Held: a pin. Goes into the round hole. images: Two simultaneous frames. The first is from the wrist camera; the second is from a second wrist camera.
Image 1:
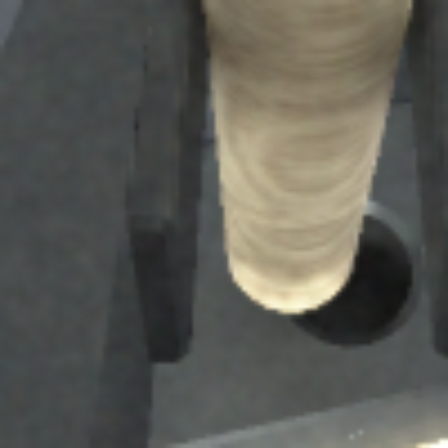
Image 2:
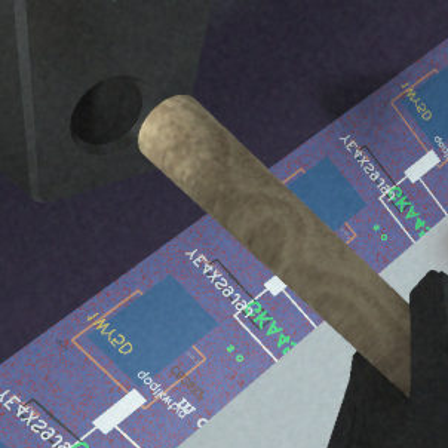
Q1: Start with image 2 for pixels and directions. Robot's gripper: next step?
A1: Shift the pin 5 mm toward the bottom of the picture and 3 mm to the far side. Then guide it straight in.
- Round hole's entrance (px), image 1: (349, 270)
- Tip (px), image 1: (290, 247)
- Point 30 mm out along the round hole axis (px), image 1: (362, 188)
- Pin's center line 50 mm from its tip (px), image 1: (304, 41)
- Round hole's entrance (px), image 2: (114, 117)
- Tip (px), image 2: (170, 127)
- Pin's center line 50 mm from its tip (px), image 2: (388, 331)
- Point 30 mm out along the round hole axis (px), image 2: (247, 239)
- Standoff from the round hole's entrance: 10 mm
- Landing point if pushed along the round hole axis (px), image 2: (124, 85)
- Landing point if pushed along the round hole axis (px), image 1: (291, 270)
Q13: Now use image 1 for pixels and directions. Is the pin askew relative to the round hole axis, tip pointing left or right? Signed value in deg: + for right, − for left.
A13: -1.2
